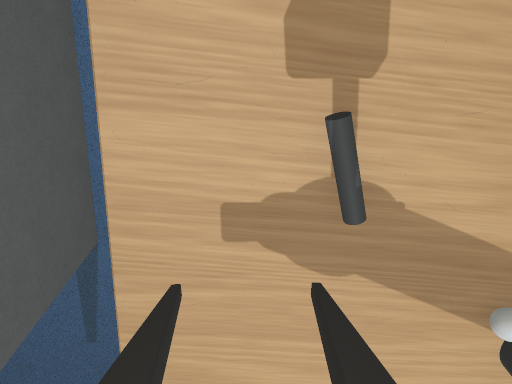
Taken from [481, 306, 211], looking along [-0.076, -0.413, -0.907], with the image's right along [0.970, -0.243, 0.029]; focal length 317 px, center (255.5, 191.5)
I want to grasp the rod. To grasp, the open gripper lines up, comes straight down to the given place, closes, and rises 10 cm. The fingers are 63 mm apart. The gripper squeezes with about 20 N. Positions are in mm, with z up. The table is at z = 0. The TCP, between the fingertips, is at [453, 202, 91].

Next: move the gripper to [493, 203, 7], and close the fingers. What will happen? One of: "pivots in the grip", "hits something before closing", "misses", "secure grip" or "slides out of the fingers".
hits something before closing

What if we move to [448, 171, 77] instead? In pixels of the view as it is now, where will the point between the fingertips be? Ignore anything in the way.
[250, 313]

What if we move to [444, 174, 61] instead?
[243, 291]

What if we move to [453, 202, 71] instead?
[246, 263]

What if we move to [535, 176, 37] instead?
[376, 234]

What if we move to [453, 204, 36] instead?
[245, 226]

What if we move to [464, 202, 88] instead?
[267, 279]
